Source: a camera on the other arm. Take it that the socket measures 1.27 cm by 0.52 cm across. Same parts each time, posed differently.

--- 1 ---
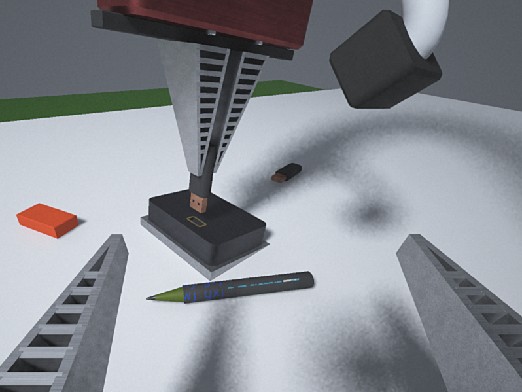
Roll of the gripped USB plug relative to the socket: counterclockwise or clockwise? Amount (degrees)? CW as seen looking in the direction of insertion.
0°

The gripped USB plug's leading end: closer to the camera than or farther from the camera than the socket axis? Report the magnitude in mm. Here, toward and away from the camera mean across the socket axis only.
0.0 mm

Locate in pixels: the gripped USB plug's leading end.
[197, 209]

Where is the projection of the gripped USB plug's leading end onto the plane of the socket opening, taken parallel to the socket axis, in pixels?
[196, 221]

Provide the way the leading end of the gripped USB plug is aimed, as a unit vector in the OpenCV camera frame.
[-0.12, 0.87, 0.47]

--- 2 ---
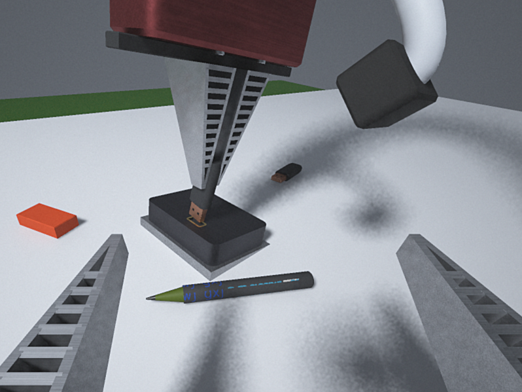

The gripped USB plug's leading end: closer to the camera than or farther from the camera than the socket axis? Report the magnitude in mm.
Farther, 2.4 mm

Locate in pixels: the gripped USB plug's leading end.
[196, 217]

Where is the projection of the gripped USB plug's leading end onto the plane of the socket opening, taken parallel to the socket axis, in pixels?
[196, 219]

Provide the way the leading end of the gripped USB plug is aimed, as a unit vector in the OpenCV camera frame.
[-0.24, 0.80, 0.56]

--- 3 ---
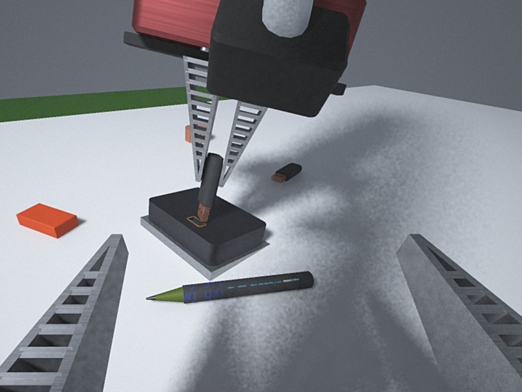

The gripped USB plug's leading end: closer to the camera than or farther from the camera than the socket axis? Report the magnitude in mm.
Farther, 4.3 mm

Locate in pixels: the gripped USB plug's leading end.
[202, 218]

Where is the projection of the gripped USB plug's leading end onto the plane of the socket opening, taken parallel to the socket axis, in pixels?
[202, 219]

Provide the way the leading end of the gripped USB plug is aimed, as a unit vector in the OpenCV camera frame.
[-0.21, 0.90, 0.38]

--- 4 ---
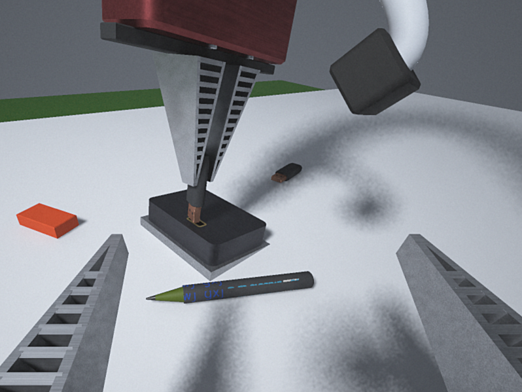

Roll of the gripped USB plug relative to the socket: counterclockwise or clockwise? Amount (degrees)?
Clockwise, 20°

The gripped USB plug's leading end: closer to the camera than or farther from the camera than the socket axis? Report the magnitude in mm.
Closer, 2.2 mm

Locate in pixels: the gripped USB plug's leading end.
[193, 219]

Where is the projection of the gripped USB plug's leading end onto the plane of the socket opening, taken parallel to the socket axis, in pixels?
[193, 222]

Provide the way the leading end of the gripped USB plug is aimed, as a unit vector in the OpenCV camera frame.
[-0.12, 0.90, 0.41]

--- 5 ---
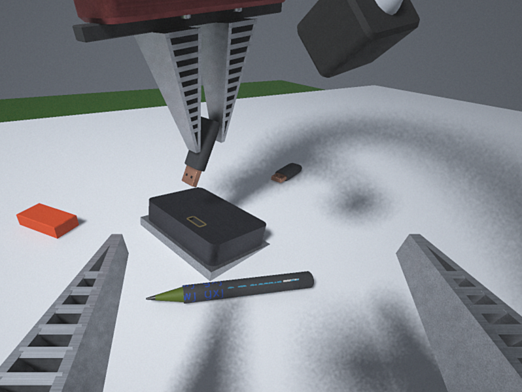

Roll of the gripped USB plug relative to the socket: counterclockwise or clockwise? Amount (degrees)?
0°

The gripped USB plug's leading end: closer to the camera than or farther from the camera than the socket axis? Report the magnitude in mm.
Farther, 12.8 mm

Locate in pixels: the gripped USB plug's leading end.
[188, 184]

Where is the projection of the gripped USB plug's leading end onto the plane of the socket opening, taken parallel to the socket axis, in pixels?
[186, 212]

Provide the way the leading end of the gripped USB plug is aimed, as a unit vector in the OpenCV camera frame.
[-0.34, 0.91, 0.24]

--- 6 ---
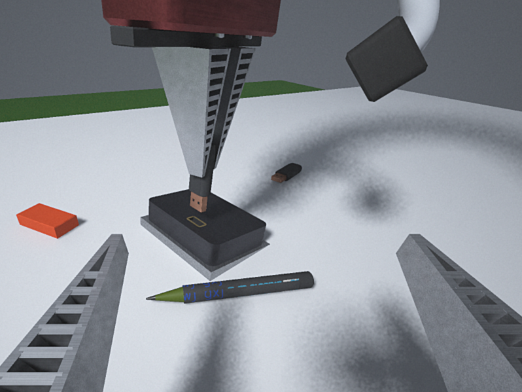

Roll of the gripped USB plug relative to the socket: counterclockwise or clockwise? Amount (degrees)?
0°

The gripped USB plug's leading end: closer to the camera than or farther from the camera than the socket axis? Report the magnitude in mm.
0.0 mm

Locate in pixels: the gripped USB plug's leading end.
[197, 208]

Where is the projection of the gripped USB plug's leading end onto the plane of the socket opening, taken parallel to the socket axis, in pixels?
[196, 221]

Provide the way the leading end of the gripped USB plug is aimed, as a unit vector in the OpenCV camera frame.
[-0.12, 0.87, 0.47]

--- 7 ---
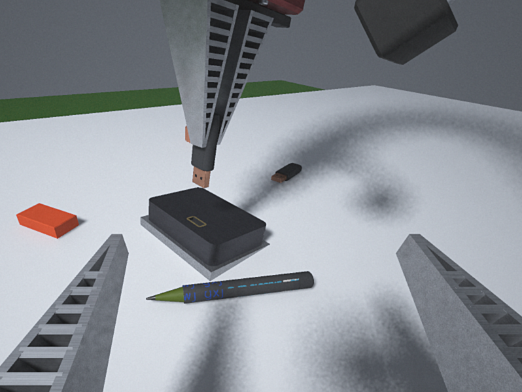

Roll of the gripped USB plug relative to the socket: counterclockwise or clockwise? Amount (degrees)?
0°

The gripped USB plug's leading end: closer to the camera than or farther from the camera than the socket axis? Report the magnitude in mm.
0.0 mm

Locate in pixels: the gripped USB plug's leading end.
[200, 184]

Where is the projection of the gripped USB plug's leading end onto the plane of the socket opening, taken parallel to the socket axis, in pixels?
[196, 221]

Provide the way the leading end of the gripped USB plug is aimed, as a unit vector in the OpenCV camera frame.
[-0.13, 0.87, 0.47]

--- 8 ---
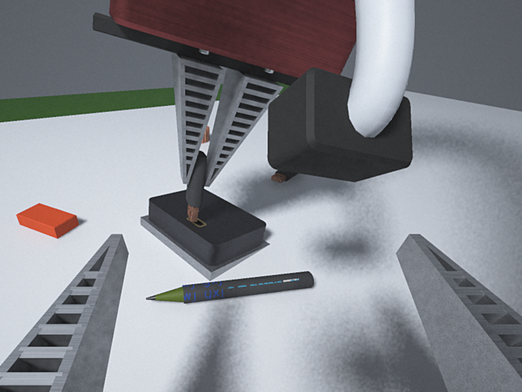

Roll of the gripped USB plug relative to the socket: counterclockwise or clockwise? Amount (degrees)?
Clockwise, 27°

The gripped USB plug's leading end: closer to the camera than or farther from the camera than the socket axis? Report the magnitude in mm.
Closer, 0.9 mm

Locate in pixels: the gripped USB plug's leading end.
[192, 217]

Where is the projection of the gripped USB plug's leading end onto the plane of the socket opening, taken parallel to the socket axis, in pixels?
[191, 221]

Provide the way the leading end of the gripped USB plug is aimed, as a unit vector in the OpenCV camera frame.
[-0.12, 0.87, 0.47]
